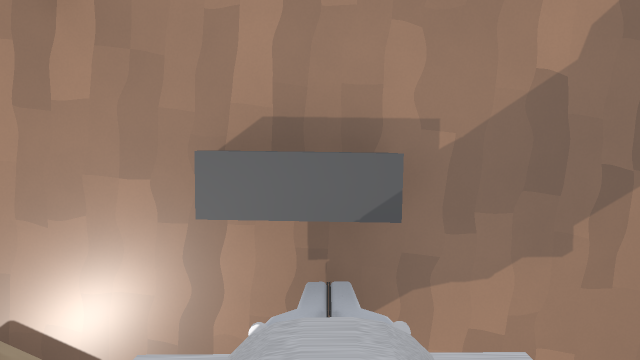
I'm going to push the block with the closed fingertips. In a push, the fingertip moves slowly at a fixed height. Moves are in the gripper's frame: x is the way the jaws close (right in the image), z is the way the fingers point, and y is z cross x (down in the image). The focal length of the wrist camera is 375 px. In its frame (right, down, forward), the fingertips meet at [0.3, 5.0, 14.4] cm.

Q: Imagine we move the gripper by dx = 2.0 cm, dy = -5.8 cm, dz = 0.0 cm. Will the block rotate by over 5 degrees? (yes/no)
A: yes

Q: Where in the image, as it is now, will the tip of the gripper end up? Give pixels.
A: [379, 159]

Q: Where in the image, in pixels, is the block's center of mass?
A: [301, 183]
